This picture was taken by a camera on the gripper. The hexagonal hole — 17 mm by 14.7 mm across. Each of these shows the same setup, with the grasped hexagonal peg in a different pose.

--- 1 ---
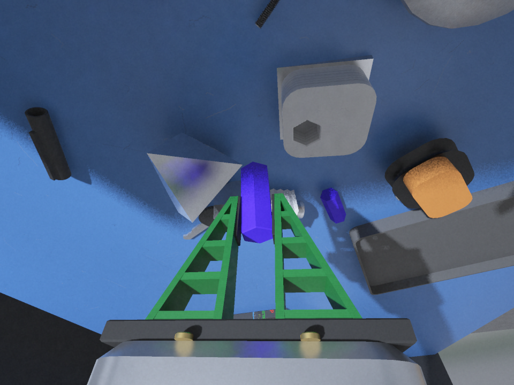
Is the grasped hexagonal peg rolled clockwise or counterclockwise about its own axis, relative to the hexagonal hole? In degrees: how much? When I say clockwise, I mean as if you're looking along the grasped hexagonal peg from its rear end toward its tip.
Counterclockwise, 1°
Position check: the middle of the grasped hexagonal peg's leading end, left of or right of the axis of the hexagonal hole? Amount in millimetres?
Left, 28.1 mm
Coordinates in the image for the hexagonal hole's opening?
(306, 133)
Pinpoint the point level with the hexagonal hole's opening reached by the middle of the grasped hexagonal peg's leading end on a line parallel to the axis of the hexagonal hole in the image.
(256, 135)

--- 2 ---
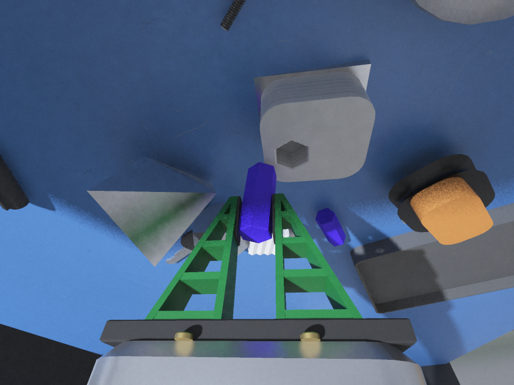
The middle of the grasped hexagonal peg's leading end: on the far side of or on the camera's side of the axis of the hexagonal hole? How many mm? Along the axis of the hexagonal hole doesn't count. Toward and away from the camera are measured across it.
Far side, 8.4 mm
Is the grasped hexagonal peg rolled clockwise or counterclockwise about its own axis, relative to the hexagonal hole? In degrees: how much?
Counterclockwise, 6°
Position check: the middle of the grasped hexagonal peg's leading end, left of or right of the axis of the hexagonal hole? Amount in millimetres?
Left, 14.3 mm
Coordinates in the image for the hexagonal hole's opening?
(291, 156)
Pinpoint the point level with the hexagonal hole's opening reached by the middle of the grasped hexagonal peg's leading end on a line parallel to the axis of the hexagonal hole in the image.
(262, 170)

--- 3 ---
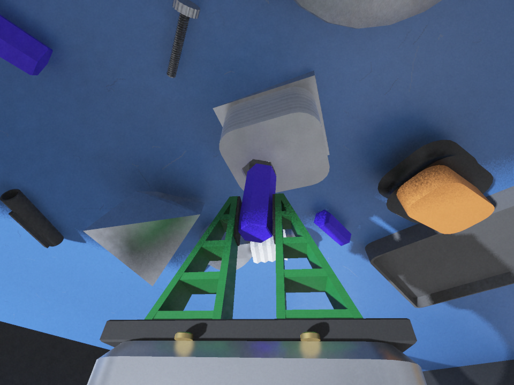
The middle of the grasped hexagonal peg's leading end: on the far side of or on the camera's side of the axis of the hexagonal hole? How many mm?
Camera's side, 0.7 mm
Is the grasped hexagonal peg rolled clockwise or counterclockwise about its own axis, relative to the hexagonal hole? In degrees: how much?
Counterclockwise, 3°
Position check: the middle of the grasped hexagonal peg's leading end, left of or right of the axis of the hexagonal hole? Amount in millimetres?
Right, 1.6 mm
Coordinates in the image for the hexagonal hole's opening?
(258, 172)
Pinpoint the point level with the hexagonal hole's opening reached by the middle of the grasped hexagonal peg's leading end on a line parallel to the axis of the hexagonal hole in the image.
(262, 171)

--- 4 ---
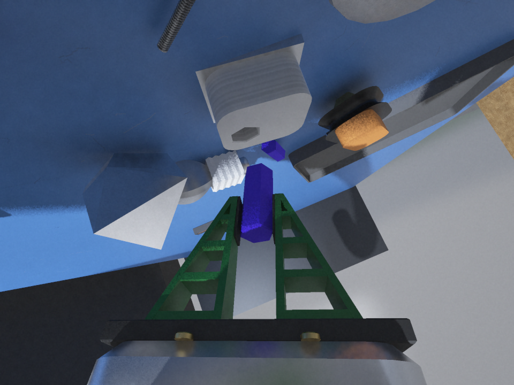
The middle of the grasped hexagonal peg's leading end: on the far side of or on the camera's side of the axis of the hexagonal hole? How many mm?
Camera's side, 5.3 mm
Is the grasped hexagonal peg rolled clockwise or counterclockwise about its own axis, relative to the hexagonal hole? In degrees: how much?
Clockwise, 14°
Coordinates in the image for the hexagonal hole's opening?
(245, 135)
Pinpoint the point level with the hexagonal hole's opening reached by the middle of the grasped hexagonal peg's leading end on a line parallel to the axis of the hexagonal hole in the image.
(245, 130)

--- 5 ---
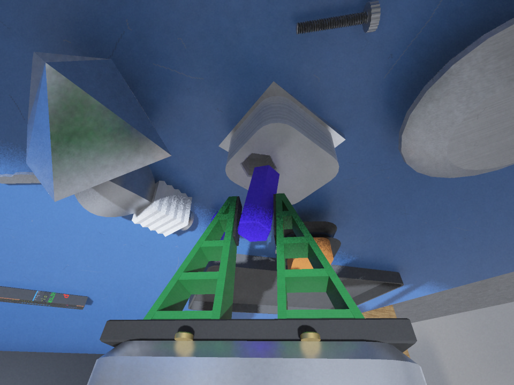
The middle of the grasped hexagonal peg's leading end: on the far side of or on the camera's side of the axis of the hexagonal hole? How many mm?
Far side, 4.9 mm
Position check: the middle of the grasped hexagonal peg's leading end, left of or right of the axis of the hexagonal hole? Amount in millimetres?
Right, 3.6 mm
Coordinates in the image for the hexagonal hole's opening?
(258, 166)
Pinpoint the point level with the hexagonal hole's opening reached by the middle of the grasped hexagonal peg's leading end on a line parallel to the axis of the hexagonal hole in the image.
(265, 173)

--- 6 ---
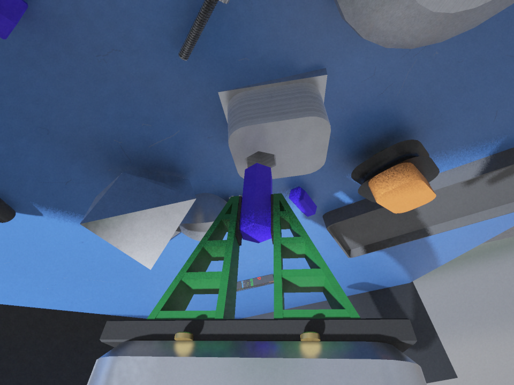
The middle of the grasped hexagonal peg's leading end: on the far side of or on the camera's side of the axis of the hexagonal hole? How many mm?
Camera's side, 1.5 mm
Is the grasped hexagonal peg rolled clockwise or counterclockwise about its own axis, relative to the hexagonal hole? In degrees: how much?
0°
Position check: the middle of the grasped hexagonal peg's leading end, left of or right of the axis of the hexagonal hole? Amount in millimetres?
Left, 1.5 mm
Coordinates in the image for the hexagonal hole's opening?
(260, 162)
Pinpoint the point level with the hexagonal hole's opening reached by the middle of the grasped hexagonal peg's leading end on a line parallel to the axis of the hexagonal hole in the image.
(257, 160)

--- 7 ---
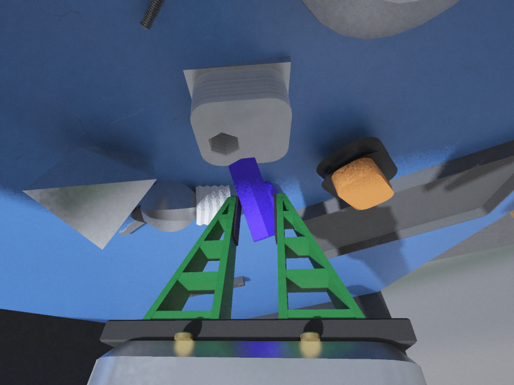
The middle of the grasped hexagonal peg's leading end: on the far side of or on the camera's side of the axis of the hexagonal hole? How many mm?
Camera's side, 6.3 mm
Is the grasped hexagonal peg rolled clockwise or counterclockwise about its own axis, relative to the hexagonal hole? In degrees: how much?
Counterclockwise, 1°
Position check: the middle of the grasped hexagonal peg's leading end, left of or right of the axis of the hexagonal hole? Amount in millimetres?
Right, 8.3 mm
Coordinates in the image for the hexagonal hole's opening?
(224, 145)
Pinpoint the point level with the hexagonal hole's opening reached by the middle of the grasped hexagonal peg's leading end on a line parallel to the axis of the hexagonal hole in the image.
(240, 136)

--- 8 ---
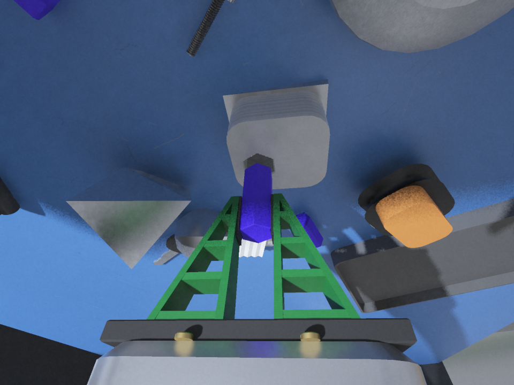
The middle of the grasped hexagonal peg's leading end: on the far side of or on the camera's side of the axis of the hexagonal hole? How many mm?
0.0 mm
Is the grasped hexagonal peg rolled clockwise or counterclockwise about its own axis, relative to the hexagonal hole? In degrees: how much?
0°
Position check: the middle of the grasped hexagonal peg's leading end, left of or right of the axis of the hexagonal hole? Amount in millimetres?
0.0 mm
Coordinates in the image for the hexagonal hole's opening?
(259, 167)
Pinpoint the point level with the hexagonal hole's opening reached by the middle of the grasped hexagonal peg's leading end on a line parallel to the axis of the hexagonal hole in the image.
(259, 167)
